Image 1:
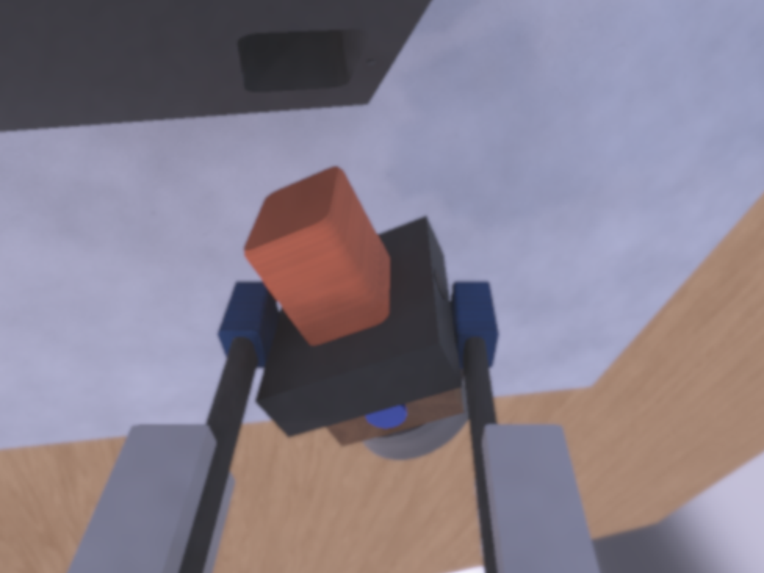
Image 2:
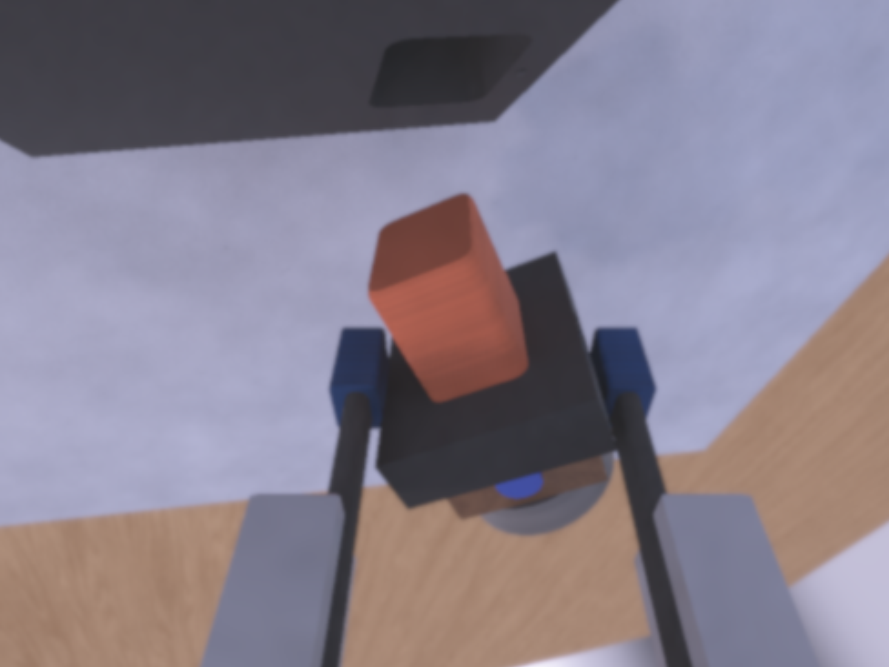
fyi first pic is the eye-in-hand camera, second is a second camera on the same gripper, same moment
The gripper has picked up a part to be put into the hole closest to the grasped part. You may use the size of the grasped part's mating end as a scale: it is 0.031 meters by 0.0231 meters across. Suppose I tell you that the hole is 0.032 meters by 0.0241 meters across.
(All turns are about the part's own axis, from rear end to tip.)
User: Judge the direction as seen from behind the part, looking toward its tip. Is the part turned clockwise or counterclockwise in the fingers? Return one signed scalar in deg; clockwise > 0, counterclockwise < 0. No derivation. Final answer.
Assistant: 1
